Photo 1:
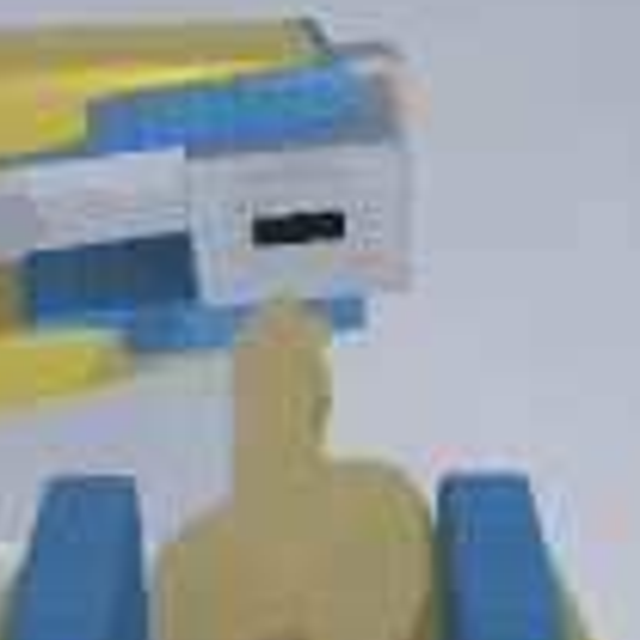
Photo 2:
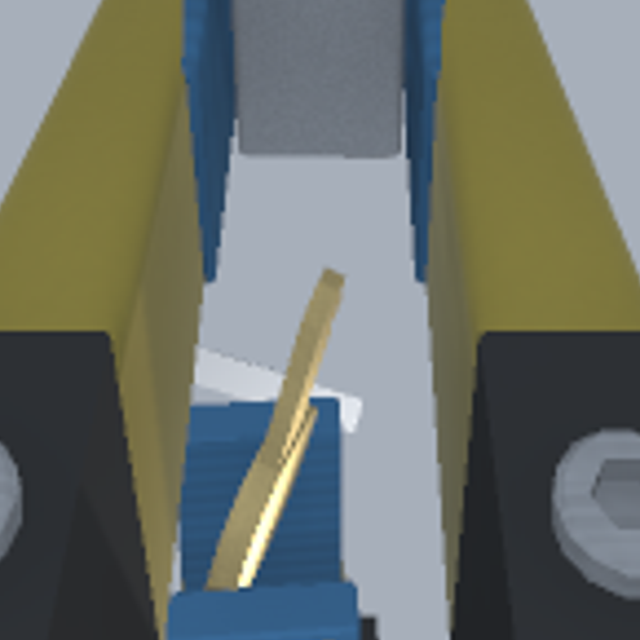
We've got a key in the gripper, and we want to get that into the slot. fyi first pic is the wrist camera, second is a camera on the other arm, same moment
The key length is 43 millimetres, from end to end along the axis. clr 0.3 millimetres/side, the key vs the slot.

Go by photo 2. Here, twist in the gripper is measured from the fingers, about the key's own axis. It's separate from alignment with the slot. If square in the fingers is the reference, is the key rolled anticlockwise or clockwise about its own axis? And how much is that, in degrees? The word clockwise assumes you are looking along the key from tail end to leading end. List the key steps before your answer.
Across its leading end, its midline runs from (322, 274) to (342, 283)
Square in the fingers, that would run from (321, 277) to (342, 280)
So it's rolled about 24° anticlockwise
=> Anticlockwise, 24°
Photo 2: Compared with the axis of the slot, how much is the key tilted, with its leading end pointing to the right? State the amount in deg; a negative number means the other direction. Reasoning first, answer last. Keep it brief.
Leading end at (332, 278)
30 mm back along its center line: (267, 486)
If it were straight, that would be at (332, 493)
The difference has a component of 65.4 px to the left
At about 9.04 px/mm, that's 65.4 / 9.04 = 7.2 mm
Its tail end leans asin(7.2 / 30) = 14° that way, so its leading end points to the right
=> 14
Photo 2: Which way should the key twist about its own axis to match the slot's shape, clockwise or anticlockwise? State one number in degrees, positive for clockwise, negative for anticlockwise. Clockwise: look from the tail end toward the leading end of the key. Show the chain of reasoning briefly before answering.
Across its leading end, its midline runs from (322, 274) to (342, 283)
Matched to the slot, that would run from (321, 276) to (342, 280)
So it's rolled about 19° anticlockwise
=> 19
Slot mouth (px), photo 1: (298, 228)
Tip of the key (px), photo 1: (282, 305)
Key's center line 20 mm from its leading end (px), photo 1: (286, 470)
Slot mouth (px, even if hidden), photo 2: (322, 97)
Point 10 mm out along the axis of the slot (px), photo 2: (322, 184)
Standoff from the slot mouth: 20.7 mm
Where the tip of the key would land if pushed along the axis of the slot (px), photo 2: (331, 103)
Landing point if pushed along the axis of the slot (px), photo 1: (286, 220)
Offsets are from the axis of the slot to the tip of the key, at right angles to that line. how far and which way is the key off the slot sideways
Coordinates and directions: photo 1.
1.1 mm left
